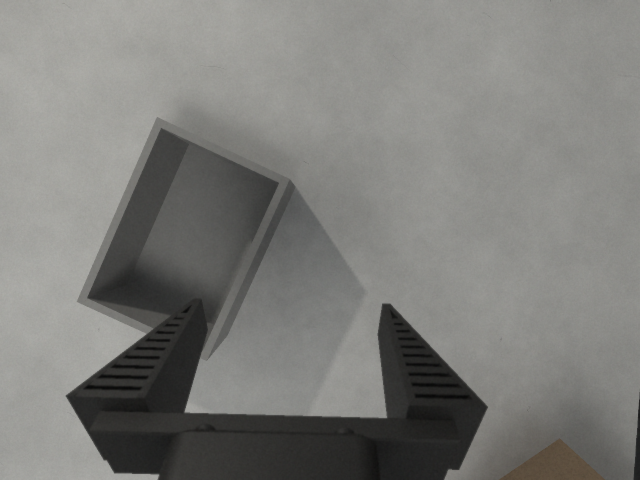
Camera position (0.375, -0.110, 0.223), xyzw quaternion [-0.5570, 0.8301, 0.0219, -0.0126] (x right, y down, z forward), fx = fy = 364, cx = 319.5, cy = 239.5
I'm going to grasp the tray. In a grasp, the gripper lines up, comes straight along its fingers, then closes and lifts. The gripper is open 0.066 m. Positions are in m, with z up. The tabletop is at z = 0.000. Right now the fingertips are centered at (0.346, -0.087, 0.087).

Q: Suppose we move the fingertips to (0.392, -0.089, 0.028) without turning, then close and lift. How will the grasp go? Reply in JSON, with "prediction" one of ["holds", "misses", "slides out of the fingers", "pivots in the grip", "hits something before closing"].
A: {"prediction": "holds"}
